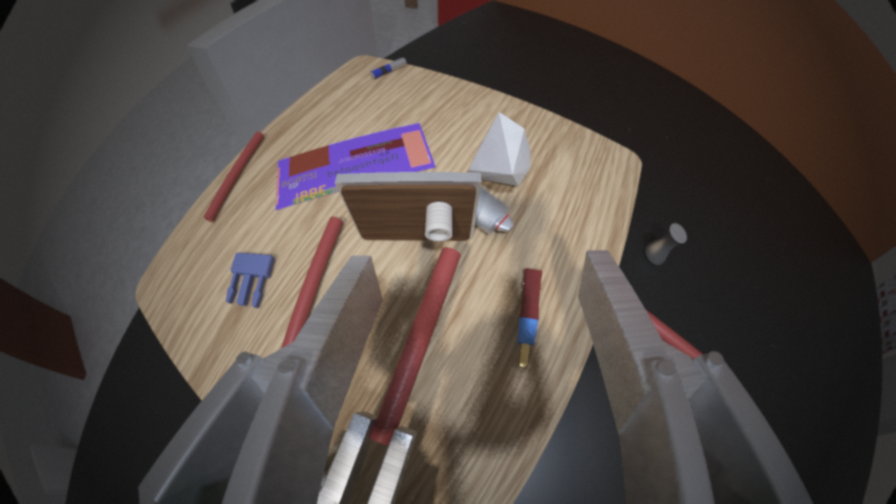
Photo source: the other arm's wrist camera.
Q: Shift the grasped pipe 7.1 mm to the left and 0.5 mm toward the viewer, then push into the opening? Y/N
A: No. Tilt the grasped pipe's back end 18° to the right, pivoting on its tip. Then make that move, and slide it straight in.
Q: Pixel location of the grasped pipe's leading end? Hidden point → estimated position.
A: (451, 252)
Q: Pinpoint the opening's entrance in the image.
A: (438, 234)
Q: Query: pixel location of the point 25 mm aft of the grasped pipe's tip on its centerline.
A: (435, 294)
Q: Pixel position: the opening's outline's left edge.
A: (428, 234)
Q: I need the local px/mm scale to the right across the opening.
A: 1.8
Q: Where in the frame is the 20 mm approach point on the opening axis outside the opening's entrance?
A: (437, 268)
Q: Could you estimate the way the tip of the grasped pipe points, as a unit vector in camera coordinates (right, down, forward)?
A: [0.32, -0.84, 0.44]
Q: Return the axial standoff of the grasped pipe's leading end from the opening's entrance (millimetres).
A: 10.6
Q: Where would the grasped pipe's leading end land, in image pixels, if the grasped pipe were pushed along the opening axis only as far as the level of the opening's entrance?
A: (451, 235)
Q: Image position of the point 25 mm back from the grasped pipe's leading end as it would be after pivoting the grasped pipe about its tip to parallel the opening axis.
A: (451, 296)
